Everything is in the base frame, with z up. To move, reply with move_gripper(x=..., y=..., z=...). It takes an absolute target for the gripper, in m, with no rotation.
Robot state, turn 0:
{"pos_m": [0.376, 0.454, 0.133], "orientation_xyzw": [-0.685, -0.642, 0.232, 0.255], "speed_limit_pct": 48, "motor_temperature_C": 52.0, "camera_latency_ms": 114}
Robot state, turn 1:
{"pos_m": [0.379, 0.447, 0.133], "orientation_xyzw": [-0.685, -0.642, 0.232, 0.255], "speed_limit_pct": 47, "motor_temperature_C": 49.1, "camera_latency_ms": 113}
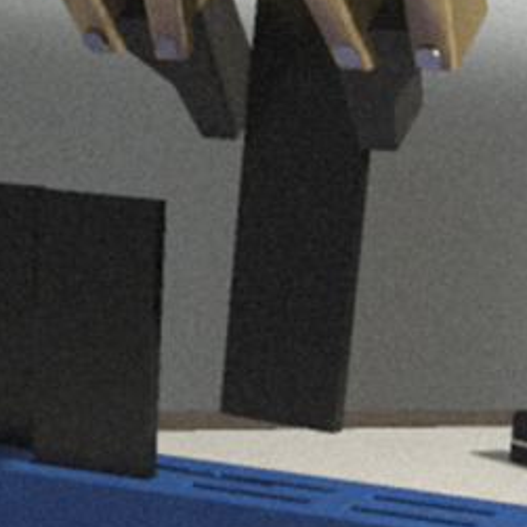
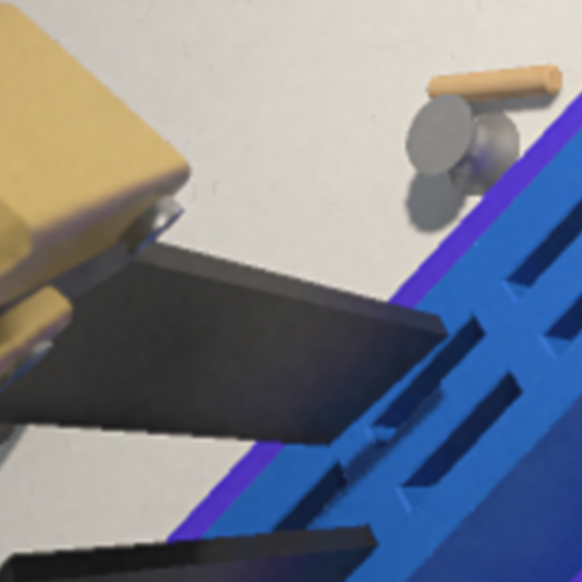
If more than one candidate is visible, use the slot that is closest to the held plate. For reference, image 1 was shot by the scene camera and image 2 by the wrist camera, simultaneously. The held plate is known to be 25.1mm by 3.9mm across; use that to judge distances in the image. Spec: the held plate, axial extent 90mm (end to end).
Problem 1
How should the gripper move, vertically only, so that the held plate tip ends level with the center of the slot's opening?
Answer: move_gripper(x=0.379, y=0.447, z=0.120)

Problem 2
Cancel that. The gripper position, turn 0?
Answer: [0.376, 0.454, 0.133]

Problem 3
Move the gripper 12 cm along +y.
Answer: move_gripper(x=0.379, y=0.567, z=0.133)
